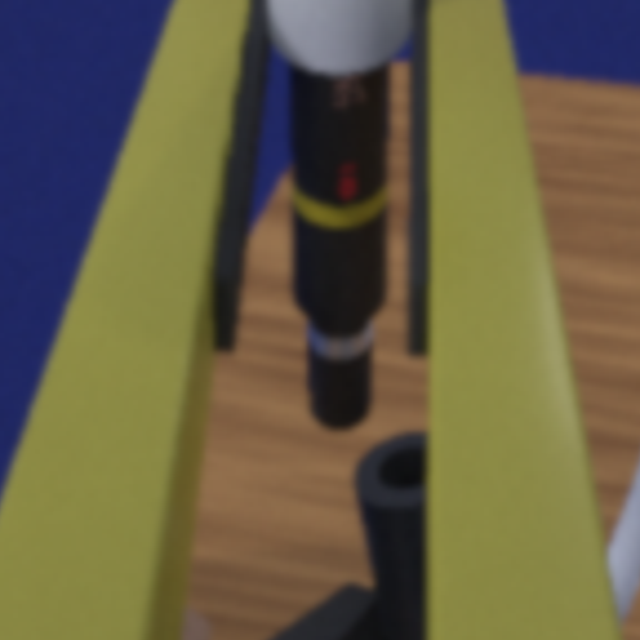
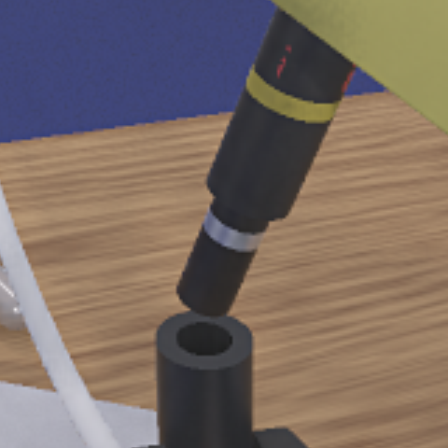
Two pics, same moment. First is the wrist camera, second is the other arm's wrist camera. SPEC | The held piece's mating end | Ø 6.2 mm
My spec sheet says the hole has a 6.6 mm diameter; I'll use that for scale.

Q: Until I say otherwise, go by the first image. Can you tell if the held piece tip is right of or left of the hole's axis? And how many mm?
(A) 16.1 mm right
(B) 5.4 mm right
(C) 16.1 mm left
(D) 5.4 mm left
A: D

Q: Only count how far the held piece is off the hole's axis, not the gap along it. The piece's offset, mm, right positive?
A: -5.4 mm

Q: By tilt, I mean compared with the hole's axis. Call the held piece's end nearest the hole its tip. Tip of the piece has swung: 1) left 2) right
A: 1

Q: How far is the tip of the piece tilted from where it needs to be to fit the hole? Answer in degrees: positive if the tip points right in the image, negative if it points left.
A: -9°

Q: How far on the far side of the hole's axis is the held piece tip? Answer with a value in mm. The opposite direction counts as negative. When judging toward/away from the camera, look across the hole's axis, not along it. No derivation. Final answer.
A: -3.2

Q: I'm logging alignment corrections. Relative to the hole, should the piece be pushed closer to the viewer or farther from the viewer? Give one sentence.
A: It should be pushed farther from the viewer.

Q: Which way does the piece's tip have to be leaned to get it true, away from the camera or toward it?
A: Toward

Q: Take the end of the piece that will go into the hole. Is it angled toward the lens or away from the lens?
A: Away from the lens
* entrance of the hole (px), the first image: [409, 467]
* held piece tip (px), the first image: [340, 405]
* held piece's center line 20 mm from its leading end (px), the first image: [340, 244]
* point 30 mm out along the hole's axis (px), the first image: [352, 182]
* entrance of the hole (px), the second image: [203, 338]
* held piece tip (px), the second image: [202, 299]
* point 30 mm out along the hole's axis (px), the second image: [201, 112]
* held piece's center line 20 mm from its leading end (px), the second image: [267, 150]
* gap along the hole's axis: 10.1 mm
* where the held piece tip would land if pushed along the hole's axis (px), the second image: [203, 372]
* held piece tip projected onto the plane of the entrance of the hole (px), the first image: [359, 502]
